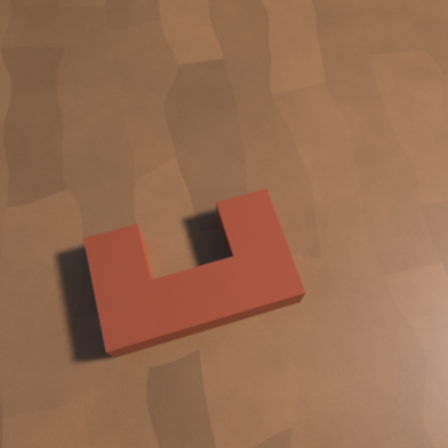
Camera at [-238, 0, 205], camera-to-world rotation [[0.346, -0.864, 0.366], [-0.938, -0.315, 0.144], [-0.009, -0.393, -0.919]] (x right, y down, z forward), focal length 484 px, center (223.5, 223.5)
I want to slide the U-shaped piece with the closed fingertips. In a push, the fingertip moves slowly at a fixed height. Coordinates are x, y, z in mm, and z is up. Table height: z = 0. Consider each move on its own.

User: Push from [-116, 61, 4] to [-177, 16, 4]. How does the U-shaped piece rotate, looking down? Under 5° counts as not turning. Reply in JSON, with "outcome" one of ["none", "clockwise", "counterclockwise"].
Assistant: {"outcome": "clockwise"}

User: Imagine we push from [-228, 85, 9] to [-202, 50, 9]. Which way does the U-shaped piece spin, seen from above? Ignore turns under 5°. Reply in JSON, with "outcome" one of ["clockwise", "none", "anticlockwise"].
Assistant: {"outcome": "none"}

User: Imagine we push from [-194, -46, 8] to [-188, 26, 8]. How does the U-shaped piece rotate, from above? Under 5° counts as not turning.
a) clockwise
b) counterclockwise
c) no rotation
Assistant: b

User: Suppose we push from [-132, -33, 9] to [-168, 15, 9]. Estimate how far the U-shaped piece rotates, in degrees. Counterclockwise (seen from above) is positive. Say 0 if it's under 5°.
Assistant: 0

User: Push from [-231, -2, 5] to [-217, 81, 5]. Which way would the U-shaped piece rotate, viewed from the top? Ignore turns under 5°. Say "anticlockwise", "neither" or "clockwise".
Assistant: clockwise

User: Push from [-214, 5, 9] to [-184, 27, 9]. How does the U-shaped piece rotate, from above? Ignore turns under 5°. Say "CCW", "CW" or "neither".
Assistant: CCW

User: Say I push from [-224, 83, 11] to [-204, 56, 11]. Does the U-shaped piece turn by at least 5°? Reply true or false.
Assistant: false

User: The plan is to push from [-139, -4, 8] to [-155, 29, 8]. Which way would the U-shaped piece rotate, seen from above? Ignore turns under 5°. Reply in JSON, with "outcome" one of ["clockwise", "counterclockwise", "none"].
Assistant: {"outcome": "counterclockwise"}
